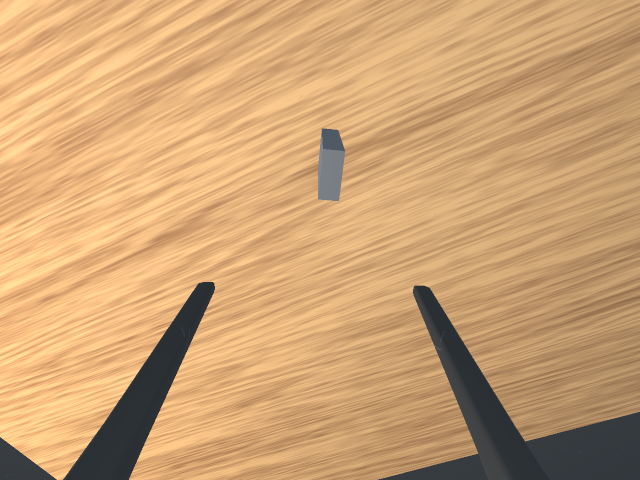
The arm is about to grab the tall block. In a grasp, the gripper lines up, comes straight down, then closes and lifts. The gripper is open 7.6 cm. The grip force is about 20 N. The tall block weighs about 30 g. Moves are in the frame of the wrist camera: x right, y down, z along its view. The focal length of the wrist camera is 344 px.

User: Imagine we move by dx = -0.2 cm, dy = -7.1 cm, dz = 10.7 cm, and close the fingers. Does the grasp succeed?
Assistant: Yes

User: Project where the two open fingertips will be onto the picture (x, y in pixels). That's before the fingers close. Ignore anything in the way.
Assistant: [258, 163] and [368, 165]

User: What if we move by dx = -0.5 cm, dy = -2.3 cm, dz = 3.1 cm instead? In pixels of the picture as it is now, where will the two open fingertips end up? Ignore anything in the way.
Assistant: [223, 227] and [384, 230]

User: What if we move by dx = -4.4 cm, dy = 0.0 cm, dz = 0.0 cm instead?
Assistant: [98, 286] and [298, 289]

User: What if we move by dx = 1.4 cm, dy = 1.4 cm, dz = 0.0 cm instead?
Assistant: [252, 323] and [450, 327]

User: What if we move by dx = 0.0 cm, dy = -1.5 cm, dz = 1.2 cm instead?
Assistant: [223, 246] and [405, 249]

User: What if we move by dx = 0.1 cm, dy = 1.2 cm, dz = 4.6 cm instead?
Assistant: [244, 297] and [391, 299]

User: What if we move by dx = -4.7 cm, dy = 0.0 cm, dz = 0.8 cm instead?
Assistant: [103, 283] and [291, 286]

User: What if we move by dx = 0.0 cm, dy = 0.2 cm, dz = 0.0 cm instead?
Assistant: [214, 291] and [413, 294]

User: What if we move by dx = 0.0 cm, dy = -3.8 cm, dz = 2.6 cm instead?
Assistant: [232, 195] and [397, 198]
